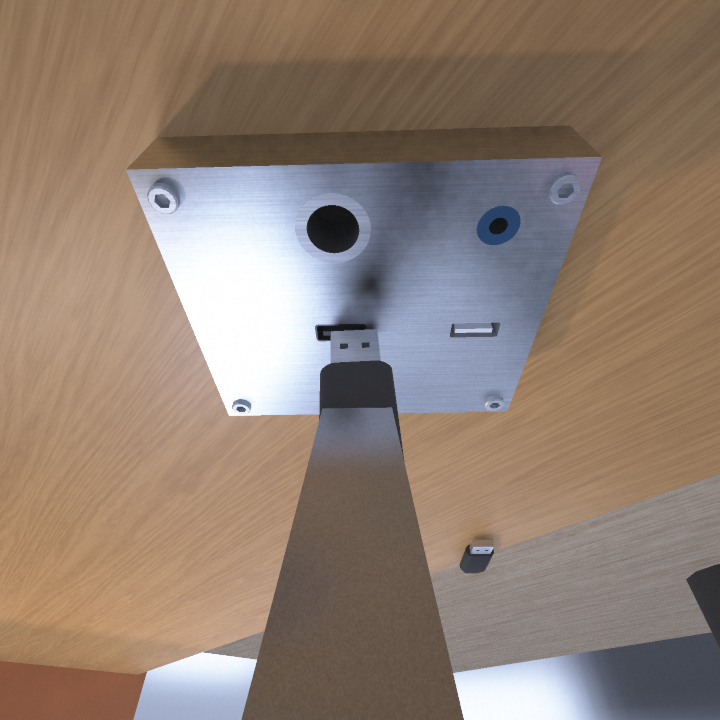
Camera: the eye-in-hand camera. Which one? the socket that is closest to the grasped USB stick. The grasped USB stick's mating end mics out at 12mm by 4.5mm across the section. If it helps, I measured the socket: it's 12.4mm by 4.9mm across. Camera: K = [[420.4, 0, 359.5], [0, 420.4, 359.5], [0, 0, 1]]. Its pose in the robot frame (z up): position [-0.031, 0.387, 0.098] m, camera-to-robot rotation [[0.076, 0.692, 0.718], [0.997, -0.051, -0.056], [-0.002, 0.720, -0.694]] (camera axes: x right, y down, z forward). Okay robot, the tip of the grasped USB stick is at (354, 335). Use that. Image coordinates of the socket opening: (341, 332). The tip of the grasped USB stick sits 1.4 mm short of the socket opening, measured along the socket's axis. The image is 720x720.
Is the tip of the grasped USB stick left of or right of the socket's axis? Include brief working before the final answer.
Tip at (354, 335), socket at (341, 332)
Gap along the axis ≈ 1.4 mm
Pushed straight in, it lands at (354, 332)
Its miss has a component of 13.1 px right
Scale that way ≈ 3.85 px/mm
Offset = 13.1 / 3.85 = 3.4 mm
=> Right

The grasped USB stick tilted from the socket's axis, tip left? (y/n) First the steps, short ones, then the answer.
Tip at (354, 335)
20 mm back along its center line: (357, 397)
If it were straight, that would be at (353, 396)
The difference has a component of 4.6 px right
At about 4.44 px/mm, that's 4.6 / 4.44 = 1.0 mm
Its back end leans asin(1.0 / 20) = 3° that way, so its tip points left
=> Yes

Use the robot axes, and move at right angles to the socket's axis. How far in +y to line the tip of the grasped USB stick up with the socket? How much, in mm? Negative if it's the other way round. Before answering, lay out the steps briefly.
Move right ≈ -3.4 mm, along [0.12, 0.99, 0.00]
Move away from the camera ≈ 0.3 mm, along [0.99, -0.12, 0.00]
y: -3.4 × 0.99 + 0.3 × -0.12 = -3.4 mm
=> -3.4

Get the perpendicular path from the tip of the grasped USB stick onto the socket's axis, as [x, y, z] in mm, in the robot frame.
[-0.1, -3.4, 0.0]

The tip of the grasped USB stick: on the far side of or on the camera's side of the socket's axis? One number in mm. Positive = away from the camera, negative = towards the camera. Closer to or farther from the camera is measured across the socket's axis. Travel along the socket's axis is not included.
-0.3

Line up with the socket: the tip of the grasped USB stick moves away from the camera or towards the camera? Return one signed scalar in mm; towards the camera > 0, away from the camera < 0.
-0.3

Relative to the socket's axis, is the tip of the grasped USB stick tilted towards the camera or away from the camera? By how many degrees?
Towards, 1°

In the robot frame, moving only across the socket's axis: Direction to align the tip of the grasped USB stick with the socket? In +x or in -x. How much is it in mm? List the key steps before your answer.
Move right ≈ -3.4 mm, along [0.12, 0.99, 0.00]
Move away from the camera ≈ 0.3 mm, along [0.99, -0.12, 0.00]
x: -3.4 × 0.12 + 0.3 × 0.99 = -0.1 mm
=> -x, 0.1 mm

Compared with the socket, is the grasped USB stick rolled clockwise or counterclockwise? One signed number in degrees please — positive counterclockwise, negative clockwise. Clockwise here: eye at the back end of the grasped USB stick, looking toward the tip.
0

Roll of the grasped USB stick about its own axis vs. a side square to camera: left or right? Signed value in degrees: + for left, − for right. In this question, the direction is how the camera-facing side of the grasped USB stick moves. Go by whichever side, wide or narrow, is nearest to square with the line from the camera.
0

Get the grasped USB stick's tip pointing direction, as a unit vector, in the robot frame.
[-0.03, -0.05, -1.00]

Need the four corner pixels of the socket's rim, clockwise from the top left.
(316, 326), (364, 325), (365, 339), (318, 339)

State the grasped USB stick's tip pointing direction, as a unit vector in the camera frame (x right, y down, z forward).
[-0.05, -0.74, 0.67]

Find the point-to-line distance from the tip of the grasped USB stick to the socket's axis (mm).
3.4 mm
